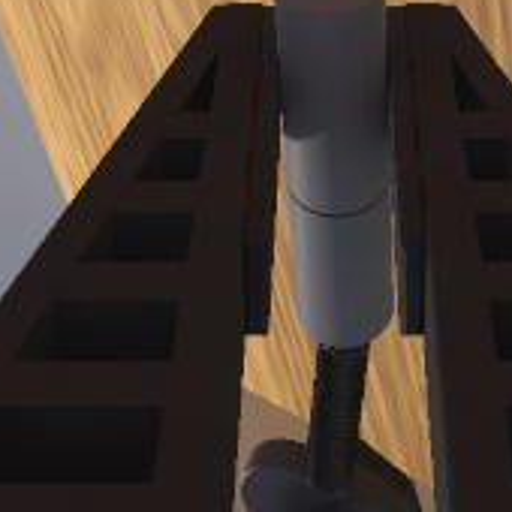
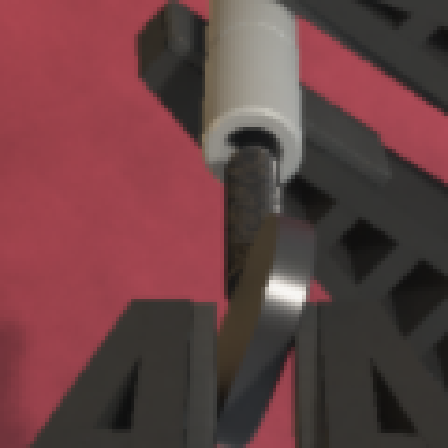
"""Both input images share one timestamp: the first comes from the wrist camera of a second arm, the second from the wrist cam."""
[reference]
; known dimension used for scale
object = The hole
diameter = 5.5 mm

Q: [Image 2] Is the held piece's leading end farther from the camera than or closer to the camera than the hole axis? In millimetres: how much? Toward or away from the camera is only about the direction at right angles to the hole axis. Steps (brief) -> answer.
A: Image 2: leading end at (251, 170), hole at (252, 152)
Image 1: leading end at (345, 331), hole at (344, 308)
Let g be the gap along the axis, d the offset away from image 2's camera, and s the offset to the right in image 2
s ≈ 0.0 mm
In image 2 it looks 1.6 mm out along the axis: 0.55 g + 0.84 d = 1.6
In image 1 it looks -0.1 mm across the axis (right is positive): 0.75 d - 0.66 s = -0.1
Solving: g = 3.1 mm, d = -0.1 mm
Final answer: Closer, 0.1 mm
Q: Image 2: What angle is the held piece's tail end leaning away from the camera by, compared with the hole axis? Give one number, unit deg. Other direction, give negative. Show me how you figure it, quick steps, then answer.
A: If it were straight, the held piece would be seen about 34° from end-on
It's seen about 26° from end-on
Its tail end leans 34 - 26 = 8° closer to the camera, so its leading end points farther from the camera
Final answer: -8
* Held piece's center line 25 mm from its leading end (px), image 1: (326, 499)
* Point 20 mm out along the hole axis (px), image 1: (352, 461)
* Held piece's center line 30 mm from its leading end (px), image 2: (257, 359)
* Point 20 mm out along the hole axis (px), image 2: (251, 293)
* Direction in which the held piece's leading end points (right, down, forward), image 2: [0.02, -0.27, 0.96]
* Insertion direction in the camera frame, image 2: [0.04, -0.39, 0.92]
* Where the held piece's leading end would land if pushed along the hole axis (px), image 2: (252, 151)
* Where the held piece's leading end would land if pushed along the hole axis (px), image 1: (344, 307)
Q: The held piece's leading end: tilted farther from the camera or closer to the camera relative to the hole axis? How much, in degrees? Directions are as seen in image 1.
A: Closer, 4 deg
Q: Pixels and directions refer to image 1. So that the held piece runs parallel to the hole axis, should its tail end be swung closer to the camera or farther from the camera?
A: Closer
